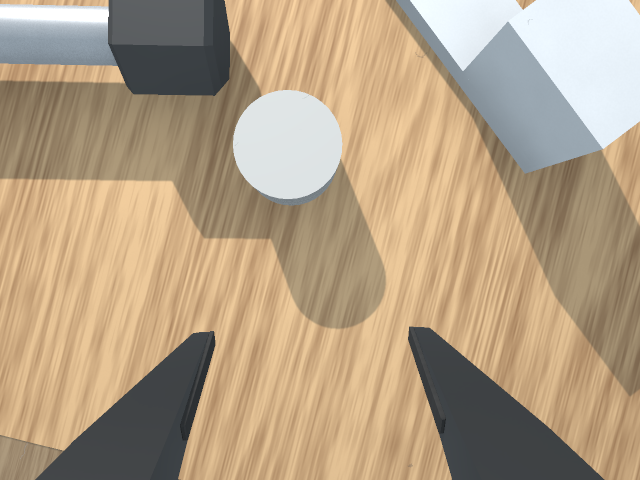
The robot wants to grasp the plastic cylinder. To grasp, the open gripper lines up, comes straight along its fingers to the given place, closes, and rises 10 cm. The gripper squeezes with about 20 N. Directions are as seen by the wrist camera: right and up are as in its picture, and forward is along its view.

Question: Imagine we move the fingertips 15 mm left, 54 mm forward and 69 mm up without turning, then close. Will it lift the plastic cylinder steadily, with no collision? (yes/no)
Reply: yes

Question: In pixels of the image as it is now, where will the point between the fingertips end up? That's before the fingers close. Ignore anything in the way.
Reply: (279, 148)

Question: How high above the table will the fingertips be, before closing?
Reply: 29 mm
